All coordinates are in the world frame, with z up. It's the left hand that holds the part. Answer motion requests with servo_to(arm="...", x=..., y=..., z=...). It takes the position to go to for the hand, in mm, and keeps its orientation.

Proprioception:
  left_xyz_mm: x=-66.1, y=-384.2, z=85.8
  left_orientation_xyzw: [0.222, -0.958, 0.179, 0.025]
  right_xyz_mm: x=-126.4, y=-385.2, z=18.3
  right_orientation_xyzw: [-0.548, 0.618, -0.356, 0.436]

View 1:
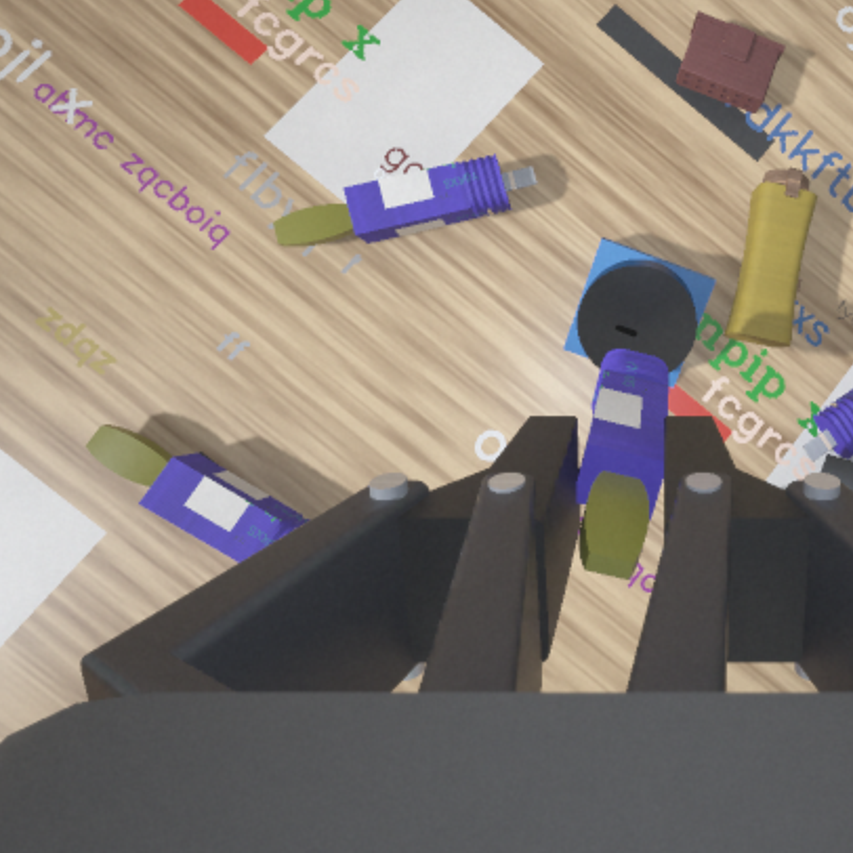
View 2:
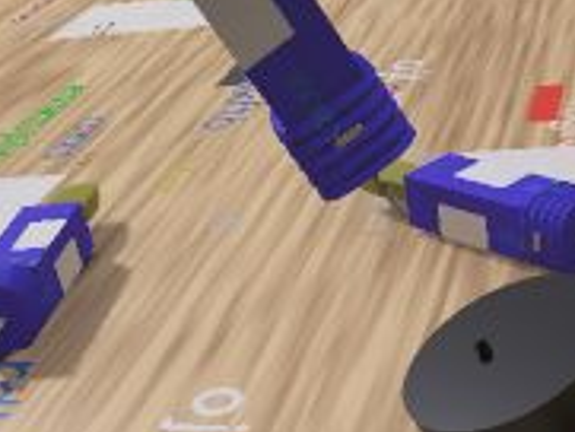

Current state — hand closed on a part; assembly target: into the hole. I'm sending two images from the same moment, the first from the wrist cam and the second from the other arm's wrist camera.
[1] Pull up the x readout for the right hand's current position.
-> -126.4
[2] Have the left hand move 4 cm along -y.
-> servo_to(arm="left", x=-66.1, y=-424.2, z=85.8)
